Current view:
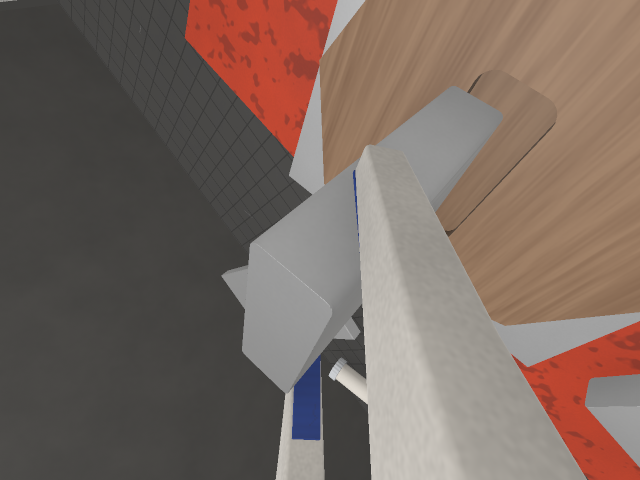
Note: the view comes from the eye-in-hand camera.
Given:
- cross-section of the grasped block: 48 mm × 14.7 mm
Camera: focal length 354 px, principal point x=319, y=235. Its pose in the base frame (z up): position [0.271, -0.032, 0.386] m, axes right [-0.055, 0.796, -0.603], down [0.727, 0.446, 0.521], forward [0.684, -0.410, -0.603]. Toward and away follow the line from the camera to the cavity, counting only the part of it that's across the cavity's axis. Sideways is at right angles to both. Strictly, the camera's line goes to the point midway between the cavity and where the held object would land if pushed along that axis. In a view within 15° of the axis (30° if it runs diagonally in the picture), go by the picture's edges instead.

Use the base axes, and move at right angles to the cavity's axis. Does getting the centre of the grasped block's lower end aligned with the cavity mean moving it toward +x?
Yes
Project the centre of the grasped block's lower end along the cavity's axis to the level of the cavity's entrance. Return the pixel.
x=445, y=158
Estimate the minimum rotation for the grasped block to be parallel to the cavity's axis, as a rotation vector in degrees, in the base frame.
[-1, -3, 0]
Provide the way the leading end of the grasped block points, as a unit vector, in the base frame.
[-0.06, 0.01, -1.00]
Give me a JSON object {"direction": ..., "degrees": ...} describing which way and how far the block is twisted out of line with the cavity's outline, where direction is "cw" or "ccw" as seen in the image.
{"direction": "ccw", "degrees": 2}
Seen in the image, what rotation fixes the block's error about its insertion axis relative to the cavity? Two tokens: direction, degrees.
clockwise 2
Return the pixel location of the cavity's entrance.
x=460, y=168
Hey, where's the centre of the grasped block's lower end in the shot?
x=431, y=172
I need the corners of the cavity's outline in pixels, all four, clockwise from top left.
x=487, y=61, x=568, y=110, x=442, y=244, x=392, y=206
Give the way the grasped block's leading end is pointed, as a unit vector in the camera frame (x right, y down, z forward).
[0.62, -0.56, 0.56]
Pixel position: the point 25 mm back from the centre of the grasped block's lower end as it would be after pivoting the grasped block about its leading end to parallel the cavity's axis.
x=389, y=215
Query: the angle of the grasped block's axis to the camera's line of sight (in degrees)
37
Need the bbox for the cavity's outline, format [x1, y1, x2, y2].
[392, 61, 568, 244]
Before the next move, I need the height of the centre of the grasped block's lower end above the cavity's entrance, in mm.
10.5
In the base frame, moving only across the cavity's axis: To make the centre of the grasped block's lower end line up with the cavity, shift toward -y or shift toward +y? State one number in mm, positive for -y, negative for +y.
-5.3
